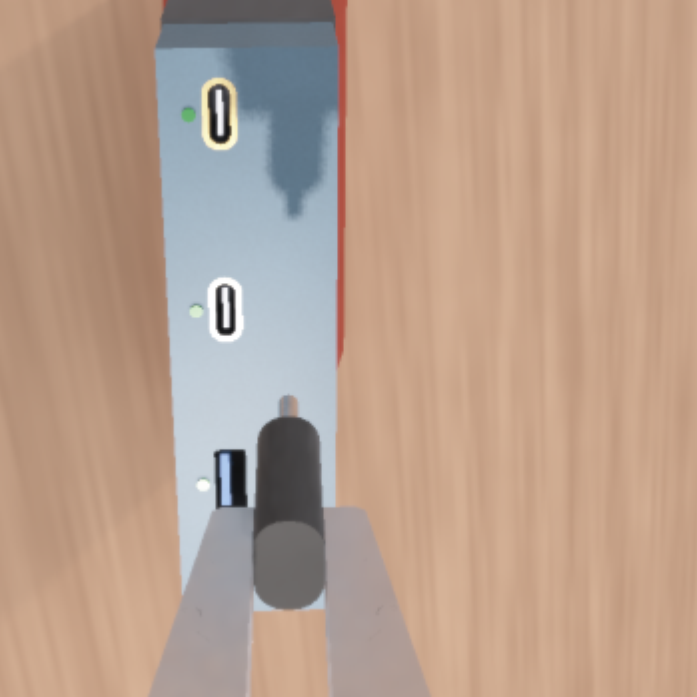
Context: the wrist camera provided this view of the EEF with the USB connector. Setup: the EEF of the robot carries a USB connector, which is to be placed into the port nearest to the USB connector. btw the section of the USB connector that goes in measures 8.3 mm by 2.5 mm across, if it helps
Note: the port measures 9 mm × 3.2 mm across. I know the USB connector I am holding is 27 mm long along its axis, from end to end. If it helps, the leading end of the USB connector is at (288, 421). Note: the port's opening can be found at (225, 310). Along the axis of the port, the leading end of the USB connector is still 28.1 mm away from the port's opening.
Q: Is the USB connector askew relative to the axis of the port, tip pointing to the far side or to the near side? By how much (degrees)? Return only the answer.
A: near side, 1 deg
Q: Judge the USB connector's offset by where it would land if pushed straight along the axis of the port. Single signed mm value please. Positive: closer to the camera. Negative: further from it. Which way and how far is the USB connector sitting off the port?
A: -1
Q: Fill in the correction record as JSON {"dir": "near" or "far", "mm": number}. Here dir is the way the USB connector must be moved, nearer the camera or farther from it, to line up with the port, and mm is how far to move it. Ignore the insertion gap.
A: {"dir": "near", "mm": 1}
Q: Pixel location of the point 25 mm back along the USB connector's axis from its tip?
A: (288, 554)
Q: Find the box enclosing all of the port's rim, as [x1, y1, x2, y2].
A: [214, 283, 236, 336]
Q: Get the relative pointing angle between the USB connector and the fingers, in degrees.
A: 0 deg
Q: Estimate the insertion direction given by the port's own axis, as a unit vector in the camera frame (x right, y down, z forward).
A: [-0.03, -0.35, 0.94]
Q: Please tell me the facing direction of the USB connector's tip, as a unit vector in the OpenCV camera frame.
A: [-0.01, -0.36, 0.93]
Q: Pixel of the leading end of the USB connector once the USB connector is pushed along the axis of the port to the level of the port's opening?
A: (284, 317)
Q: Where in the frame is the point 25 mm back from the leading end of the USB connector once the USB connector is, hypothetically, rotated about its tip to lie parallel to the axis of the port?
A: (293, 551)
